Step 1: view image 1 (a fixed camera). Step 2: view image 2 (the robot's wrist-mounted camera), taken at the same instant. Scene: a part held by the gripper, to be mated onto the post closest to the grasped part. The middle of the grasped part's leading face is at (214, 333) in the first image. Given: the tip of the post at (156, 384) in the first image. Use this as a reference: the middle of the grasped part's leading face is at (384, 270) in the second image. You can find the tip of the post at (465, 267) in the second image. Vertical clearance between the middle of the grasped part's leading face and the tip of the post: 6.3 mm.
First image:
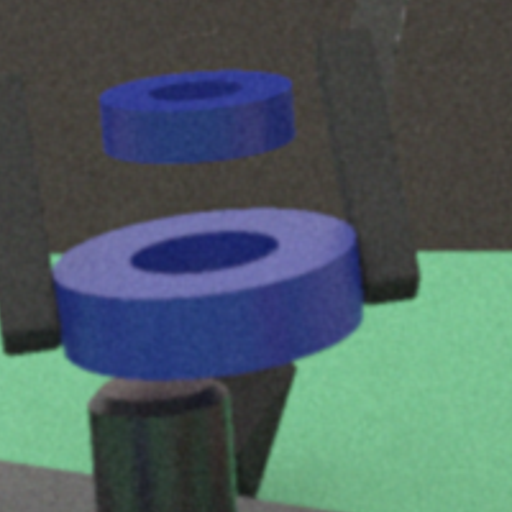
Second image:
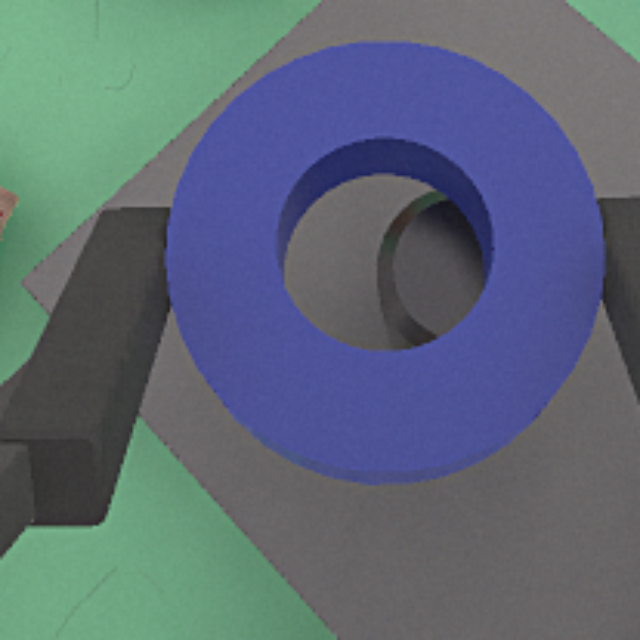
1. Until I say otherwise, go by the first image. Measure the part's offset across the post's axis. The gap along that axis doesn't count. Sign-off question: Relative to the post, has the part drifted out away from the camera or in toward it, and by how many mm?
Out away from the camera, 2.3 mm
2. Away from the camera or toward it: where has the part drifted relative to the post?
Away from it
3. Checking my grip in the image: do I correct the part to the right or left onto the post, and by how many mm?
Left, 8.8 mm
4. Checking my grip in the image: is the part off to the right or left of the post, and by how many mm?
Right, 8.8 mm
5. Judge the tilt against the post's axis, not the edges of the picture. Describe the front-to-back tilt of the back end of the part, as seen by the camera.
Leaning toward the camera
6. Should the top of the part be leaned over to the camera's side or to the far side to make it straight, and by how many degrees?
To the far side, 2.0 degrees.
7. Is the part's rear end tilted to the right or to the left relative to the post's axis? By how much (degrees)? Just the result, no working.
2.3° left
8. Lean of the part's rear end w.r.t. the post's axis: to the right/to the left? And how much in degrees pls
2.3° left
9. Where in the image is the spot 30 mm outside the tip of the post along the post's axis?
(140, 181)
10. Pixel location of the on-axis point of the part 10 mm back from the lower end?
(206, 266)
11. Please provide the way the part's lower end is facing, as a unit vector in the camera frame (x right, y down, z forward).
[0.10, 0.97, 0.22]
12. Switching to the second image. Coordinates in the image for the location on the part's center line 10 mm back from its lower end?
(384, 246)
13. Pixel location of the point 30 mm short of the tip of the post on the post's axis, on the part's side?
(472, 196)
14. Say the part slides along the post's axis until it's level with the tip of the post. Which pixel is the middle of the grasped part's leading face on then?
(386, 282)
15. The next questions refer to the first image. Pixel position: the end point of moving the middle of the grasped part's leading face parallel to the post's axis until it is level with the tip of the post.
(217, 375)
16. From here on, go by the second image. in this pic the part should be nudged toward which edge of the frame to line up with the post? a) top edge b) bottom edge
a
